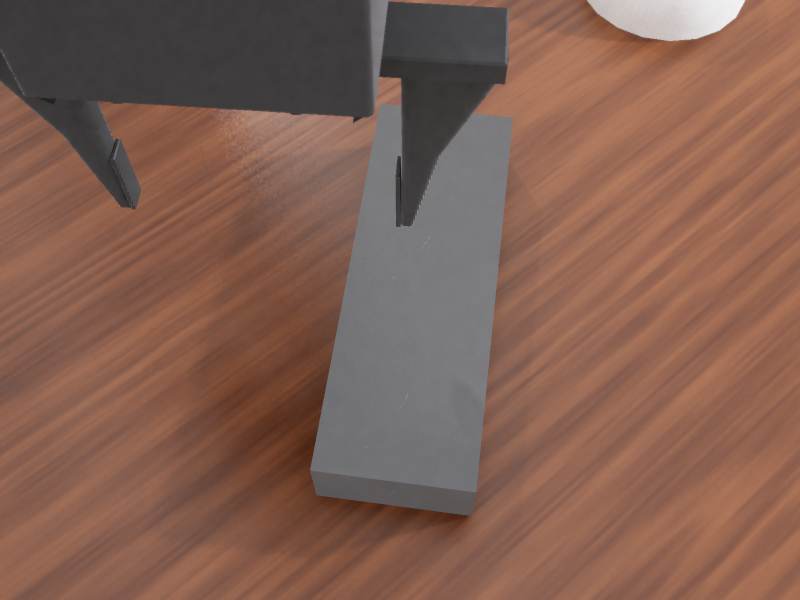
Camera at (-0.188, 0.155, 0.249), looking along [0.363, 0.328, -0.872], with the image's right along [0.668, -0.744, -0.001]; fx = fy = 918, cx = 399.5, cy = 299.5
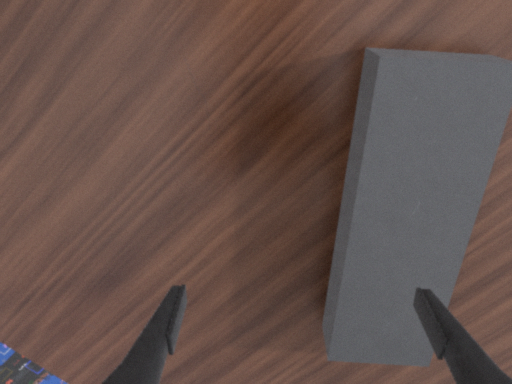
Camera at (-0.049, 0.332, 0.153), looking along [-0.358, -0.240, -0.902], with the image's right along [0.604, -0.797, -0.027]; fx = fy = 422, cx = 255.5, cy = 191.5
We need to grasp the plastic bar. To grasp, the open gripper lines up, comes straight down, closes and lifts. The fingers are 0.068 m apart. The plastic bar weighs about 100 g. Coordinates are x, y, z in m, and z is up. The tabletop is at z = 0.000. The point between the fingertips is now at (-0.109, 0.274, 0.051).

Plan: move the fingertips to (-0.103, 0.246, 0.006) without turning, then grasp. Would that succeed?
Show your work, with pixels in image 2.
Open fingertips: (269, 245) and (437, 247)
Their height above the table: 0.006 m
Way in: a finger hits the plastic bar at (456, 262).
Answer: No

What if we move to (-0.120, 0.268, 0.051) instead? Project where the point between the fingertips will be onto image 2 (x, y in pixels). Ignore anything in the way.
(290, 325)

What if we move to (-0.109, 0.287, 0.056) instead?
(264, 281)

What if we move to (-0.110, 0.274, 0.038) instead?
(294, 269)

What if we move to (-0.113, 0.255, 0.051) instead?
(335, 333)

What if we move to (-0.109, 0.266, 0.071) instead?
(326, 355)

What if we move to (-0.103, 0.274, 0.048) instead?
(310, 274)

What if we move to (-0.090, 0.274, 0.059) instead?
(345, 270)
